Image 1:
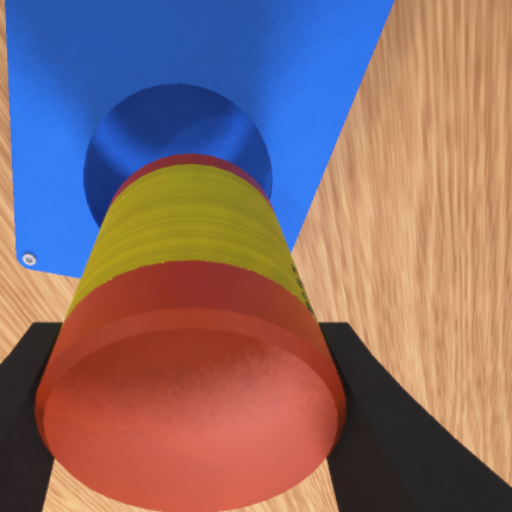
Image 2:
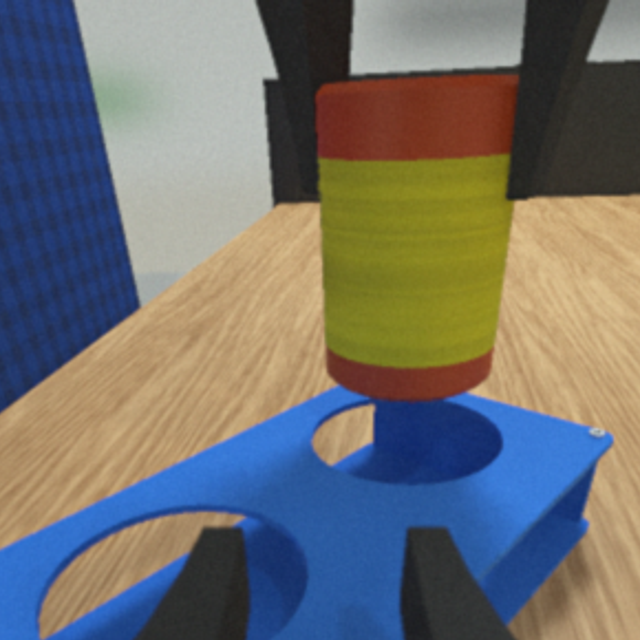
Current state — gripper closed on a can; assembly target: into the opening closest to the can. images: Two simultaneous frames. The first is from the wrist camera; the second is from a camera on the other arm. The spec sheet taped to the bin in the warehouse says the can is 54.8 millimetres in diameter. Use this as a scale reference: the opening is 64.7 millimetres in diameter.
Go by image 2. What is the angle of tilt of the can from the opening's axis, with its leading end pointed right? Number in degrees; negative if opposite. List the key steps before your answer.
Leading end at (407, 370)
50 mm back along its center line: (415, 202)
If it were straight, that would be at (415, 202)
The difference has a component of 0.0 px right
At about 3.53 px/mm, that's 0.0 / 3.53 = 0.0 mm
Its tail end leans asin(0.0 / 50) = 0° that way
Answer: 0
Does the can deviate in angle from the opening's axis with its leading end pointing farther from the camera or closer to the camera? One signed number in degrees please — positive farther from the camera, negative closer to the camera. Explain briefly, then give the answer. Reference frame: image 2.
If it were straight, the can would be seen about 69° from end-on
It's seen about 69° from end-on
Its tail end leans 69 - 69 = 0°
Answer: 0
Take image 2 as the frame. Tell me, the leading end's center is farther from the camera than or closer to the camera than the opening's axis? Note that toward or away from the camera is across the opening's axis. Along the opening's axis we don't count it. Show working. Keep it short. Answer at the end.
Image 2: leading end at (407, 370), opening at (405, 434)
Image 1: leading end at (190, 239), opening at (177, 190)
Let g be the gap along the axis, d the offset away from image 2's camera, and s the offset to the right in image 2
s ≈ -0.6 mm
In image 2 it looks 21.3 mm out along the axis: 0.89 g + 0.46 d = 21.3
In image 1 it looks 14.8 mm out along the axis: 0.35 g + 0.84 d + 0.42 s = 14.8
Solving: g = 18.7 mm, d = 10.1 mm
Answer: farther
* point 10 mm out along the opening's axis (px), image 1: (177, 201)
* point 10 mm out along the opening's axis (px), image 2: (406, 407)
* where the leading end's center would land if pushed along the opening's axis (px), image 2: (404, 421)
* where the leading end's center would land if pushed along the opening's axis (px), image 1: (190, 215)
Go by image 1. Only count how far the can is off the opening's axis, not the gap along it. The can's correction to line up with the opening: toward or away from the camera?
Toward
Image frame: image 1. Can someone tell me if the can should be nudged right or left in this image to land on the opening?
It should be nudged left.
